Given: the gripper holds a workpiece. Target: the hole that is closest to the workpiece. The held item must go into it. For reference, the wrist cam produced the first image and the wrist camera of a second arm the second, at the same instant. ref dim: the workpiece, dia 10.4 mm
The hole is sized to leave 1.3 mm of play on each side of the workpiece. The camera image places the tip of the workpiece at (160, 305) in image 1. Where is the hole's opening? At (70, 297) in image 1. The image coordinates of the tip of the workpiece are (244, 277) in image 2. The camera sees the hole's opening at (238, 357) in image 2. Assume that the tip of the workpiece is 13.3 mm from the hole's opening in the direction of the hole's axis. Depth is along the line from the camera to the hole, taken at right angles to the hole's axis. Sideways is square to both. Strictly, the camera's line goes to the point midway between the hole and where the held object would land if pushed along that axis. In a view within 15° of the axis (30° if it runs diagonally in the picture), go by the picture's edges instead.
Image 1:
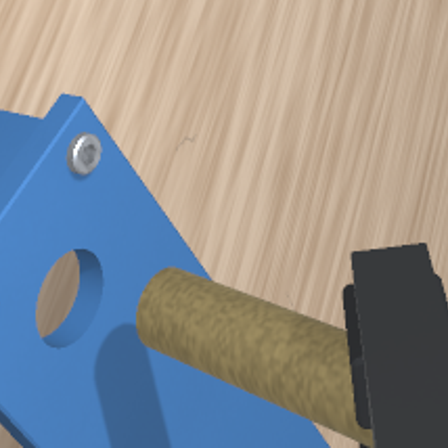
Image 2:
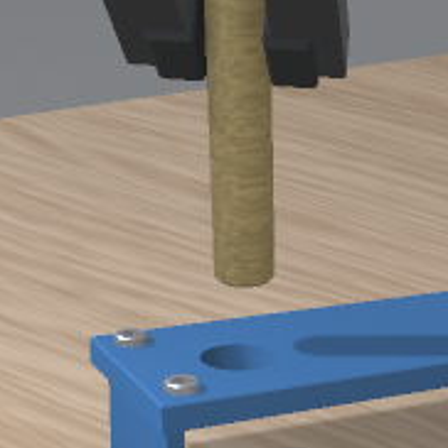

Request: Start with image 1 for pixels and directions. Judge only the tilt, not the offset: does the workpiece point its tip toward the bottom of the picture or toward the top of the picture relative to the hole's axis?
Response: Up

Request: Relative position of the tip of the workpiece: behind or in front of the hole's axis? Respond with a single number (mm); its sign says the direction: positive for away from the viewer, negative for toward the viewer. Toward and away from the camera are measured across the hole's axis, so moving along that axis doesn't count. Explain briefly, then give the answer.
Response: Image 1: tip at (160, 305), hole at (70, 297)
Image 2: tip at (244, 277), hole at (238, 357)
Let g be the gap along the axis, d the offset away from image 1's camera, and s the offset downward in image 1
s ≈ -2.6 mm
In image 1 it looks 12.4 mm out along the axis: 0.73 g + 0.69 d + 0.01 s = 12.4
In image 2 it looks 1.2 mm across the axis (right is positive): 0.73 d + 0.69 s = 1.2
Solving: g = 13.1 mm, d = 4.1 mm
=> +4.1

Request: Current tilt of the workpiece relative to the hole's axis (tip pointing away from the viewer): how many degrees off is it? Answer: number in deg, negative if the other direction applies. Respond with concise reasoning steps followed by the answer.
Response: If it were straight, the workpiece would be seen about 51° from end-on
It's seen about 46° from end-on
Its rear end leans 51 - 46 = 5° toward the viewer, so its tip points away from the viewer
=> +5

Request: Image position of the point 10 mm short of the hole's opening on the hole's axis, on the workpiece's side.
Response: (120, 314)

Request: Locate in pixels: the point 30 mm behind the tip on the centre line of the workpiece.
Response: (323, 372)

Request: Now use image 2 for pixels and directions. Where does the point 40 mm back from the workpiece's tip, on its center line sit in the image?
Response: (238, 55)

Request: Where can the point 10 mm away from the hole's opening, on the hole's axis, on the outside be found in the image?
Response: (238, 303)

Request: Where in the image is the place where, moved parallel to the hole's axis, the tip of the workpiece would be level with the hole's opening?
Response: (244, 348)

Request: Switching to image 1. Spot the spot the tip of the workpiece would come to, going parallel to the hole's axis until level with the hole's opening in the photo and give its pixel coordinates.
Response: (94, 284)

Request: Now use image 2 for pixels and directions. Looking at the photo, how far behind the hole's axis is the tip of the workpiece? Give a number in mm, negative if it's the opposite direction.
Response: +4.6

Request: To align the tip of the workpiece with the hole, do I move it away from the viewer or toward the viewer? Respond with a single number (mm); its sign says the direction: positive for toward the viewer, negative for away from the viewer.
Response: +4.6
